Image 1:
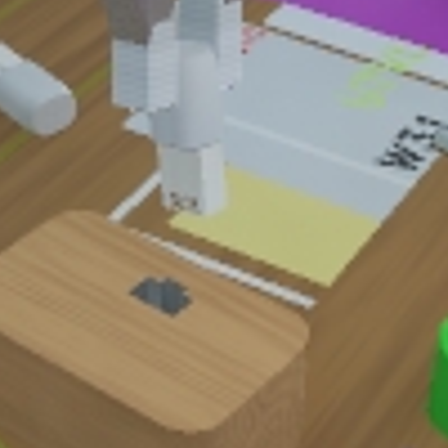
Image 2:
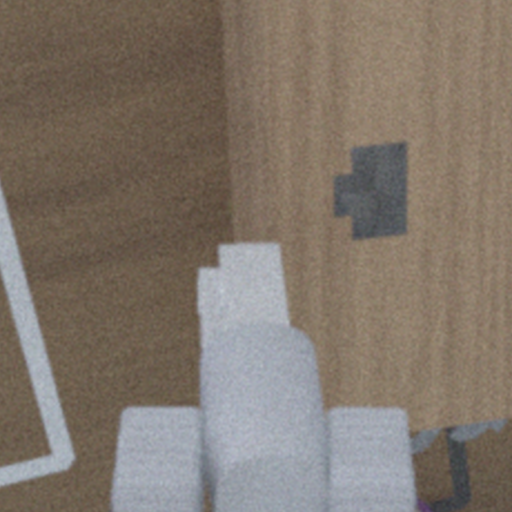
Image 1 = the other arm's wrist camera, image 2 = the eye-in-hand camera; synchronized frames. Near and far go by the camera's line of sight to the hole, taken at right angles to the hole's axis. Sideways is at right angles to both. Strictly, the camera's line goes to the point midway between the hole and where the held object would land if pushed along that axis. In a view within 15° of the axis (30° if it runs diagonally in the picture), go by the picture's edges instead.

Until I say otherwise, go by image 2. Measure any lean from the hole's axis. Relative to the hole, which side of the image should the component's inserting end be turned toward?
Left

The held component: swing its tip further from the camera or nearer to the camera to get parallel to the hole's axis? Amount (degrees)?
10° further

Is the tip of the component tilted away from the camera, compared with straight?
No

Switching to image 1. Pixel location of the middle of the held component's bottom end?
[195, 207]

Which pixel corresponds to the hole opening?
[160, 296]

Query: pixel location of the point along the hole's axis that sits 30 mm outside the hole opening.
[161, 174]

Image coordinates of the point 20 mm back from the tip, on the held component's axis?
[185, 114]

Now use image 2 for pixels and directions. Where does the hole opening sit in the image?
[379, 191]

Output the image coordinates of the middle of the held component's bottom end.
[247, 283]

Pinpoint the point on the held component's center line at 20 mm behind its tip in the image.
[260, 406]

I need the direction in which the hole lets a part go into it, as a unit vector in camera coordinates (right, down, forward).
[-0.21, -0.45, 0.87]

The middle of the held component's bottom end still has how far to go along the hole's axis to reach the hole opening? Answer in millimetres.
9.3 mm

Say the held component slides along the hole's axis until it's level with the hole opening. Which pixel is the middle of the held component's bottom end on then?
[232, 250]

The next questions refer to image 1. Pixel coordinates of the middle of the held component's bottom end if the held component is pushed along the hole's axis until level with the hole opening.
[194, 243]

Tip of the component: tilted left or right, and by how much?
Right by 7°

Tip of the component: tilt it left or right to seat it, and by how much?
Left by 7°
